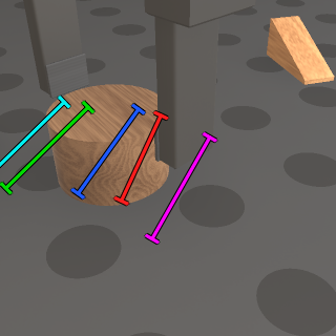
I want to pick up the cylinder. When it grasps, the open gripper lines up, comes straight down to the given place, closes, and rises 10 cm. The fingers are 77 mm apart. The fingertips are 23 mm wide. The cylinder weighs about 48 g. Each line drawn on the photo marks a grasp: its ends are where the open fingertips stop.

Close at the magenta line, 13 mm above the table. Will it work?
No.
